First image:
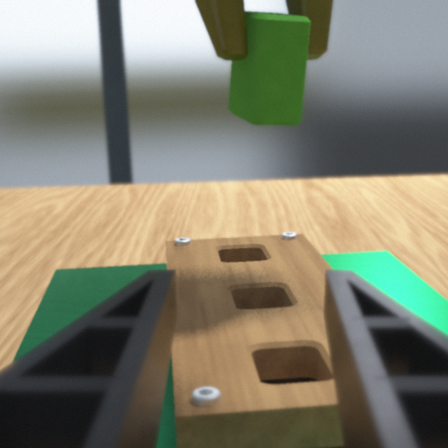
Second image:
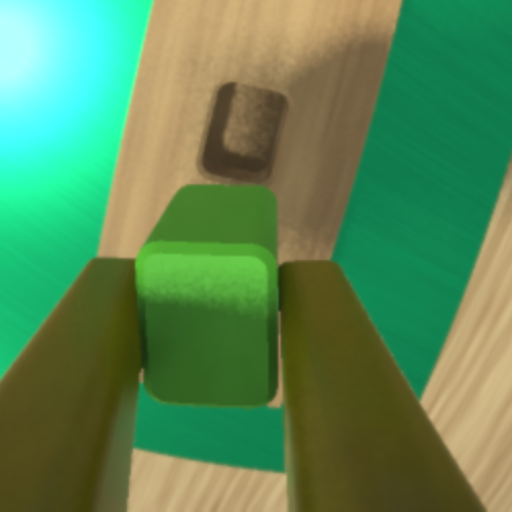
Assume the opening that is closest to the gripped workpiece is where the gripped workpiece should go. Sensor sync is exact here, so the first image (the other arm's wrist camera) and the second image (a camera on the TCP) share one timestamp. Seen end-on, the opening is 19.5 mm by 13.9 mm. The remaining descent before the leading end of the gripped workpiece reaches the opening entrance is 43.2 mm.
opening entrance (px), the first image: (261, 294)
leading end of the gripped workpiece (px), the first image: (263, 118)
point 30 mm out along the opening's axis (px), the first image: (258, 175)
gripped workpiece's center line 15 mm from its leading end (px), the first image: (268, 54)
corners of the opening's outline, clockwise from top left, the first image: (229, 285), (282, 282), (295, 305), (237, 308)
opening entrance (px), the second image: (244, 135)
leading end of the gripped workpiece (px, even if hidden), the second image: (226, 250)
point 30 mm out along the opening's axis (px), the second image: (247, 193)
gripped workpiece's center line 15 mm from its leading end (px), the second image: (215, 296)
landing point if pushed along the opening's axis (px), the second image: (229, 150)
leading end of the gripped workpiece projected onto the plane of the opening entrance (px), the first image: (267, 290)
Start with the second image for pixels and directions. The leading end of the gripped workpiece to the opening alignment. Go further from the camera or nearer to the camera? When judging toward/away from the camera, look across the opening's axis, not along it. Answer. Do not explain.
nearer
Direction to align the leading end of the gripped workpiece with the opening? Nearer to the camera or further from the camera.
nearer
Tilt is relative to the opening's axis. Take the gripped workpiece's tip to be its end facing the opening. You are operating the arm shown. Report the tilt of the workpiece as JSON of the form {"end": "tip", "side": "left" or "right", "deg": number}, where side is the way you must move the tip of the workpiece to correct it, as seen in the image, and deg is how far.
{"end": "tip", "side": "left", "deg": 4}
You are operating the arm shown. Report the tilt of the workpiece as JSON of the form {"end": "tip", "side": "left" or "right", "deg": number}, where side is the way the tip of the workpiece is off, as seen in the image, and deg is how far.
{"end": "tip", "side": "right", "deg": 4}
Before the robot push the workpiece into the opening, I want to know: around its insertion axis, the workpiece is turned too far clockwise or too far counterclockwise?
Too far counterclockwise
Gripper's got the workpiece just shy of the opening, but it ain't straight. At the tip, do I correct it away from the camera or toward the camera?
Toward
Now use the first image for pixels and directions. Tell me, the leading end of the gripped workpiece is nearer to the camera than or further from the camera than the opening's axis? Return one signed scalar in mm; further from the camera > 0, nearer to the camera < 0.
3.9
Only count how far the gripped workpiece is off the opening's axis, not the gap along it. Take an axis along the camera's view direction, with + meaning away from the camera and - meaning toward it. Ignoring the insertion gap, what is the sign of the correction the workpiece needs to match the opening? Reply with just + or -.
-
